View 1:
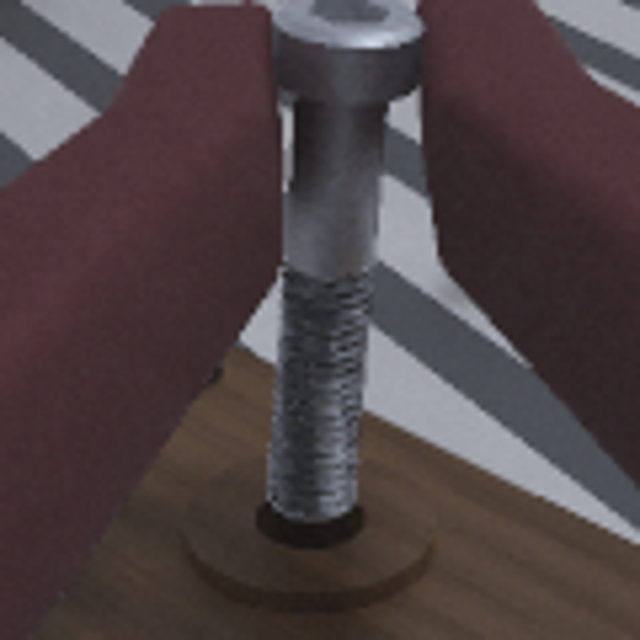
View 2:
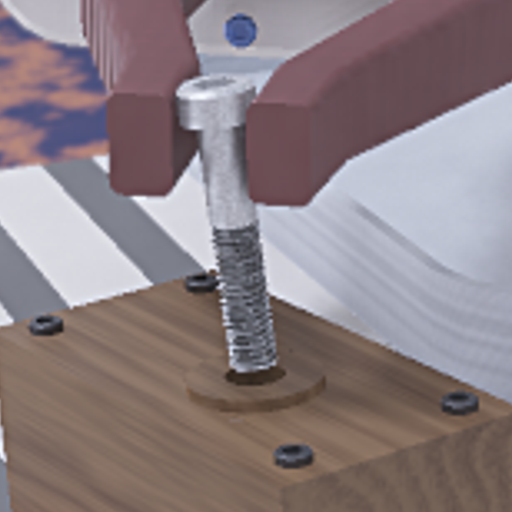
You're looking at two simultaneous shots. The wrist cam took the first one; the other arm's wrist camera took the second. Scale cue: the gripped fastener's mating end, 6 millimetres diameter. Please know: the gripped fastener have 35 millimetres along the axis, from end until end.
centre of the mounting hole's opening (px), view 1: (310, 517)
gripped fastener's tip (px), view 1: (310, 499)
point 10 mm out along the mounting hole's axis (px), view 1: (310, 386)
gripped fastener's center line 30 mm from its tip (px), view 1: (343, 82)
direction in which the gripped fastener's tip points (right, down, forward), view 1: [-0.08, 0.93, 0.35]
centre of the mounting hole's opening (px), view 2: (255, 374)
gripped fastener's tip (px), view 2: (254, 363)
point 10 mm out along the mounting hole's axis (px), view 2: (249, 297)
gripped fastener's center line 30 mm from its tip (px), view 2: (219, 122)
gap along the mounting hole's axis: 1 mm
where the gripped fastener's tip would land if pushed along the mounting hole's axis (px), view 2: (255, 374)
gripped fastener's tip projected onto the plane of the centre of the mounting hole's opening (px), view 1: (310, 518)

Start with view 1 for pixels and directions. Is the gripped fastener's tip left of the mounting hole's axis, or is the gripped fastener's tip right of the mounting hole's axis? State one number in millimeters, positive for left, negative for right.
0

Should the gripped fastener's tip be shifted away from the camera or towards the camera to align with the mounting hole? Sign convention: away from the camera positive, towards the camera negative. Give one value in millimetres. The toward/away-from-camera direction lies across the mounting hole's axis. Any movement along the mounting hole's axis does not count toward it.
0

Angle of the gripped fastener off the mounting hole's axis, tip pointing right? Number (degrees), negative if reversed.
-4

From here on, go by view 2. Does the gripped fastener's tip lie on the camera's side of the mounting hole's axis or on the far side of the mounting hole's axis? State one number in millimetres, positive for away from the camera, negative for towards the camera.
0
